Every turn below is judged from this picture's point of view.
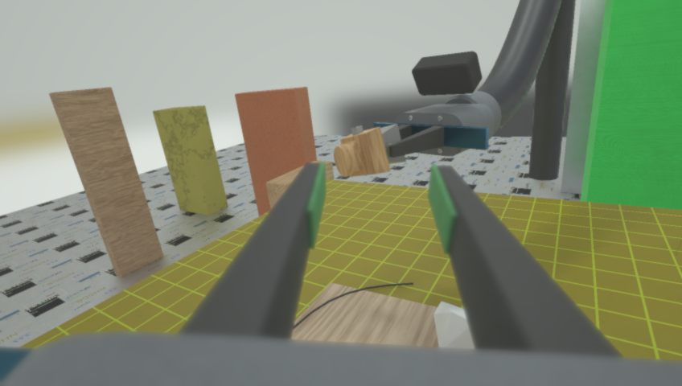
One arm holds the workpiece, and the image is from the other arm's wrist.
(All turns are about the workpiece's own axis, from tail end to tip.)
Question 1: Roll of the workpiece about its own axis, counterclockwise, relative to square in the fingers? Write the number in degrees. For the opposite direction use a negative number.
+13
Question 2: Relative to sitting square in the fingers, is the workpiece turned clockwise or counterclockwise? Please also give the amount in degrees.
13 deg counterclockwise
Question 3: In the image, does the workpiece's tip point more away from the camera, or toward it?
toward
